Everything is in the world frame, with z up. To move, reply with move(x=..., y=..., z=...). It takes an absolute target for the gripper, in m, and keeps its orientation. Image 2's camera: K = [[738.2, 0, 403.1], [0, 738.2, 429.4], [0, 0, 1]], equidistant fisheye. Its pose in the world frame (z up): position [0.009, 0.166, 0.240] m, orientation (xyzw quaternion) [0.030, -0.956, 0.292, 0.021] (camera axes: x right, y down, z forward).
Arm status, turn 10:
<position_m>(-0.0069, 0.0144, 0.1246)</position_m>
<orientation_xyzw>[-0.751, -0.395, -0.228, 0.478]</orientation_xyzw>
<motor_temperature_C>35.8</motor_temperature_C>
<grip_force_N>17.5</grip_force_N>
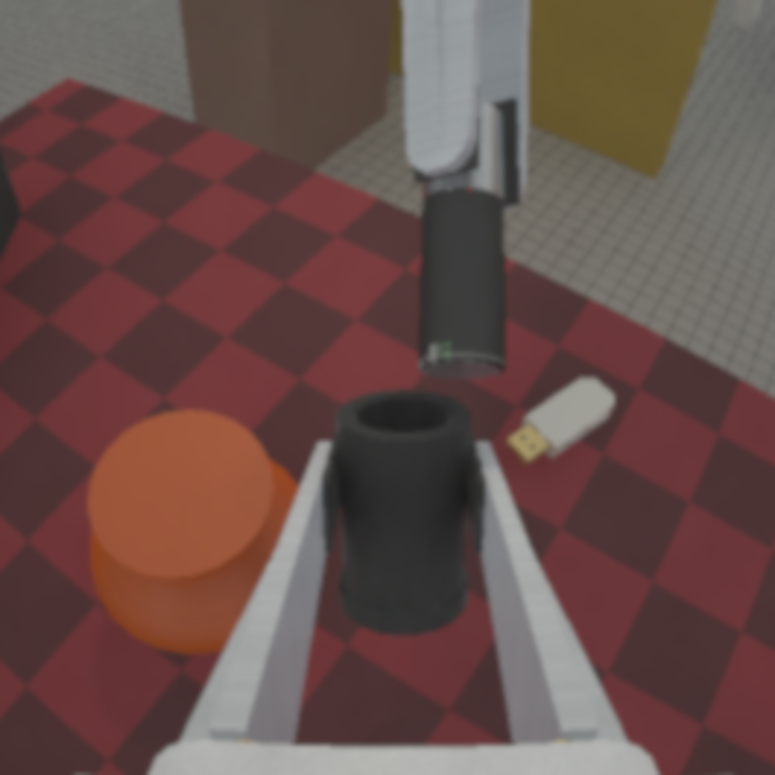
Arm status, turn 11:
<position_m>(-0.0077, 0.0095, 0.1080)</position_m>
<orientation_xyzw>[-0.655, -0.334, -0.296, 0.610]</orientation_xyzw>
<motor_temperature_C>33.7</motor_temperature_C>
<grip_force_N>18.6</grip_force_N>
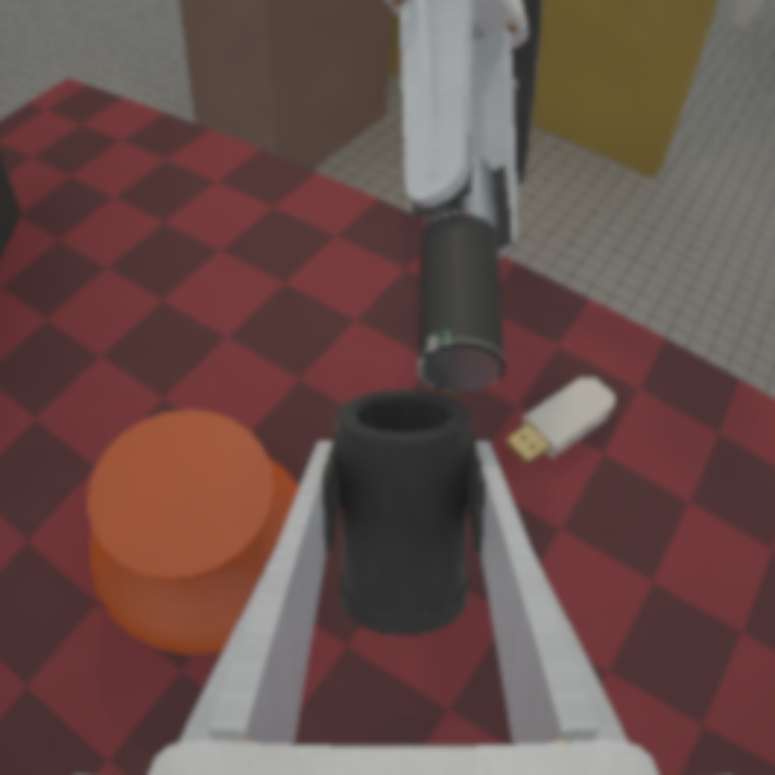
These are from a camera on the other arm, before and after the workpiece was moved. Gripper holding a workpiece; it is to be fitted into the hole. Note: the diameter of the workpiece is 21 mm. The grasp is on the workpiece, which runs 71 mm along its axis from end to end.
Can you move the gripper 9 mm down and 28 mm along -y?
move(x=-0.0077, y=-0.0185, z=0.0990)
